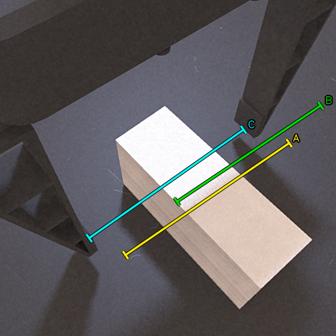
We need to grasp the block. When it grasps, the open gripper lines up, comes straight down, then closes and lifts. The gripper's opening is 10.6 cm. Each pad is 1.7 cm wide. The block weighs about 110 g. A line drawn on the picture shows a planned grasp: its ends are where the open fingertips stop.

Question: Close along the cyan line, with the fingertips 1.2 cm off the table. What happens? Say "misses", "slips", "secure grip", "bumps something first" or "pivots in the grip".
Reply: secure grip
